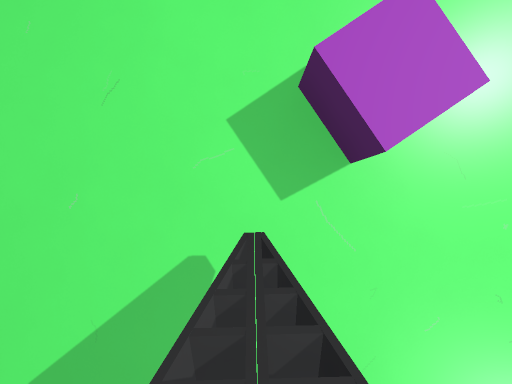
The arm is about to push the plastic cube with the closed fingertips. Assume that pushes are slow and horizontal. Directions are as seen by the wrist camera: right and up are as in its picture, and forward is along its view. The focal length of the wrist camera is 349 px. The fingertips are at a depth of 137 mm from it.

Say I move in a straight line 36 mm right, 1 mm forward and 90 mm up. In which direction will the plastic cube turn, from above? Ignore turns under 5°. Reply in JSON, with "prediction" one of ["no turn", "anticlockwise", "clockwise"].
{"prediction": "clockwise"}

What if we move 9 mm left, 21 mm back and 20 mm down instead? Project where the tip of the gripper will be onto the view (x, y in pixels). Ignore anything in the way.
(225, 312)
